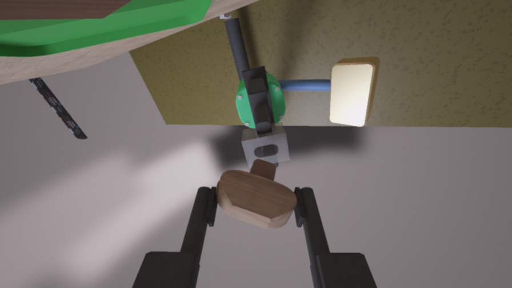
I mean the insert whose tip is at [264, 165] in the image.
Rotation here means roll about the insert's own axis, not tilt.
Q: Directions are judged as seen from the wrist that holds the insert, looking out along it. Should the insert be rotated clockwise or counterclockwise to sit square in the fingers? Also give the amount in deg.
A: Counterclockwise, 13.9 degrees
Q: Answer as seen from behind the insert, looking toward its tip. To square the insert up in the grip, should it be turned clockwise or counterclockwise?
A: Counterclockwise
